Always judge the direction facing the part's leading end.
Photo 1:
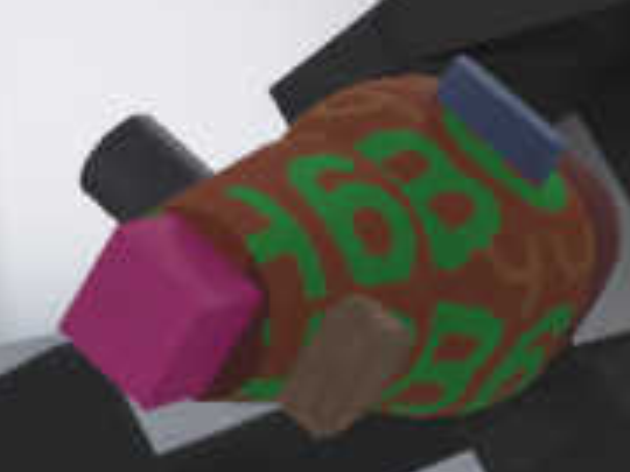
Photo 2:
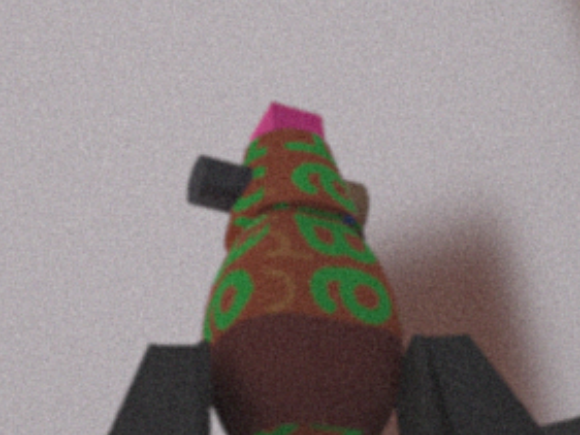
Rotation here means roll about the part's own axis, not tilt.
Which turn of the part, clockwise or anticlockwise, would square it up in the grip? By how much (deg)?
Clockwise, 19.9°
